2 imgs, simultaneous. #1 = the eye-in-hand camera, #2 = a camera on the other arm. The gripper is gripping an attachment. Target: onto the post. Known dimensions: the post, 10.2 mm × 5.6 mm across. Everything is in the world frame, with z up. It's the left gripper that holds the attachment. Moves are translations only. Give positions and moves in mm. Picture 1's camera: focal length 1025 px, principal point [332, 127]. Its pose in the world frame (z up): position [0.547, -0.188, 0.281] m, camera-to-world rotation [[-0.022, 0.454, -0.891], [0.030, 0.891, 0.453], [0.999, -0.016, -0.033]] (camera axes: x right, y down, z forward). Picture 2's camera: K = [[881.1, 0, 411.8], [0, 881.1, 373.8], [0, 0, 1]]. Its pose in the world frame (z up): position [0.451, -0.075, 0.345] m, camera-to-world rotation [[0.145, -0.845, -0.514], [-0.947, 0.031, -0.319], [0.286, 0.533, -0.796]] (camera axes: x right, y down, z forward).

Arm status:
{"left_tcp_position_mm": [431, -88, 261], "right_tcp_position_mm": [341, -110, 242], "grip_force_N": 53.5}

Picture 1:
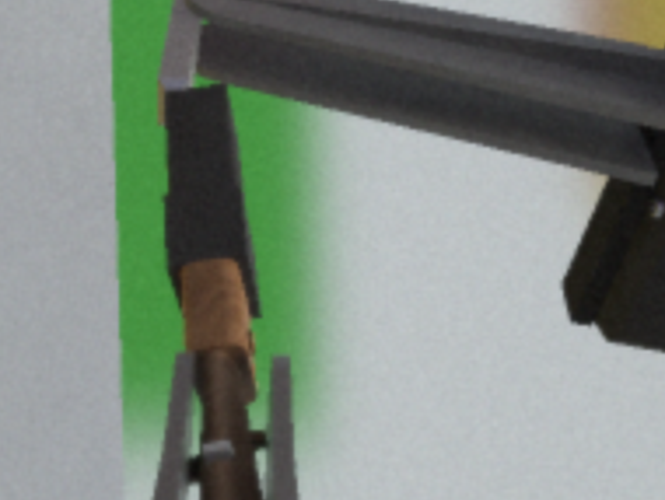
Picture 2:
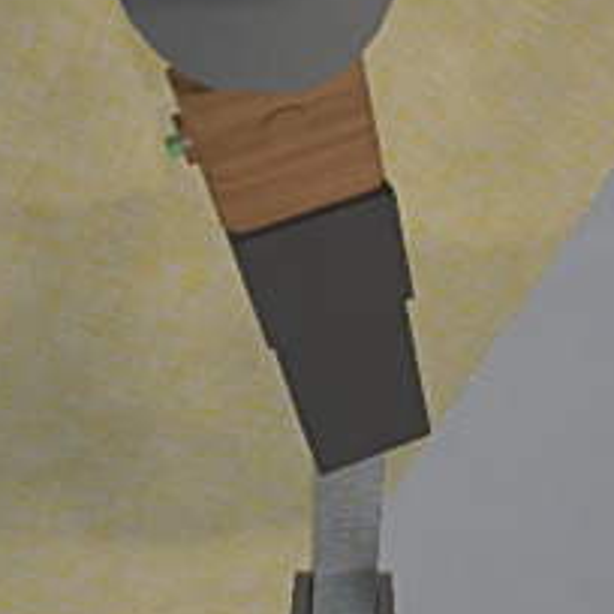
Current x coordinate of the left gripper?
431
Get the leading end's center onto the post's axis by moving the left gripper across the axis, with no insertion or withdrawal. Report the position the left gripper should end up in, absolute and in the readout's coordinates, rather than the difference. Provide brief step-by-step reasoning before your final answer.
Now at [431, -88, 261]
Move by [0, 1, -6]
x: 431 + 0 = 431
y: -88 + 1 = -87
z: 261 - 6 = 255
=> [431, -87, 255]
